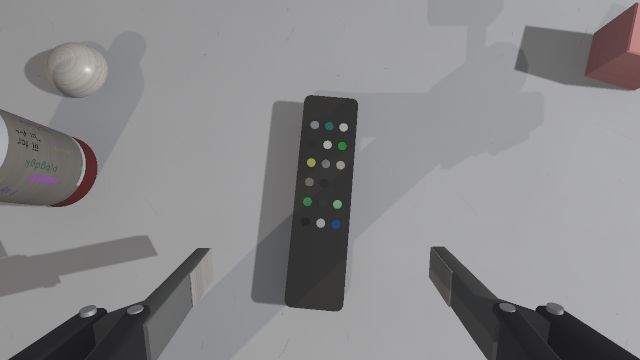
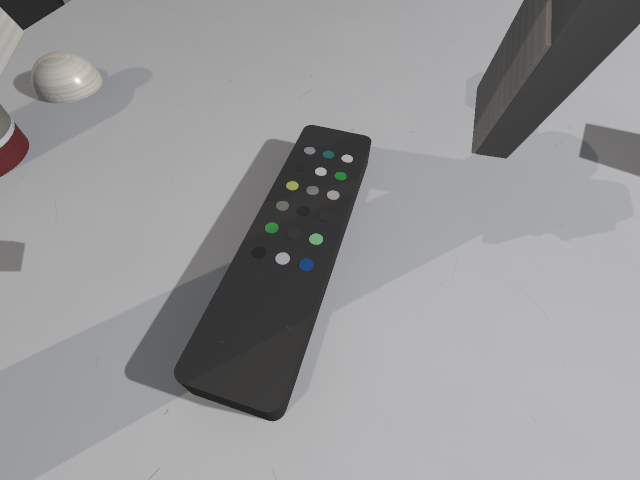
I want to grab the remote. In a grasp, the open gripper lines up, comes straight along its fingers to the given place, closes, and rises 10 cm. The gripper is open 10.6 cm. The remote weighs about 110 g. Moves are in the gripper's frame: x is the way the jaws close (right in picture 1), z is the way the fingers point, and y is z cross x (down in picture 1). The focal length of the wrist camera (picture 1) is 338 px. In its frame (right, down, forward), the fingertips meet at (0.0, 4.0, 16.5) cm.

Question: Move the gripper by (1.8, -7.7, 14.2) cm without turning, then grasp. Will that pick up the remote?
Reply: Yes.

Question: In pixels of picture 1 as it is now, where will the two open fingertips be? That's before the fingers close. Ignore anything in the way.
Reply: (278, 106) and (402, 106)

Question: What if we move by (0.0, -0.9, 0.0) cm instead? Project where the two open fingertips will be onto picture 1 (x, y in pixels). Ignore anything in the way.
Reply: (211, 246) and (430, 245)

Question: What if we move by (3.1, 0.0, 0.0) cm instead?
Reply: (275, 262) and (492, 261)
